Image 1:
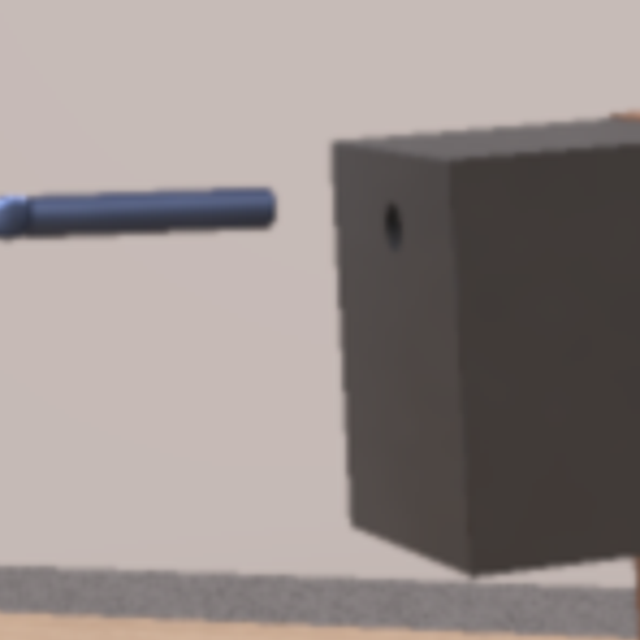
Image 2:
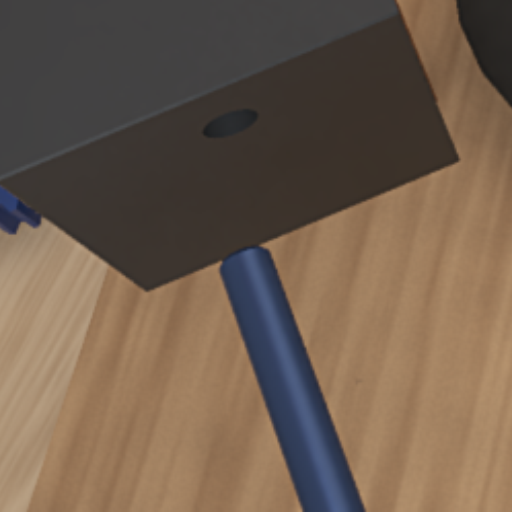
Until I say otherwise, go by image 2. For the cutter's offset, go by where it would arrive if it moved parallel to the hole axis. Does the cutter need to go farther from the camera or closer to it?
Farther from the camera, by 4 mm.

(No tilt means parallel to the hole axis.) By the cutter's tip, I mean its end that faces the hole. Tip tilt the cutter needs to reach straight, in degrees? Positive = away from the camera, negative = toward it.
-3°

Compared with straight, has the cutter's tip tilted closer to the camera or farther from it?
Farther from the camera.

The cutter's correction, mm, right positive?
4 mm
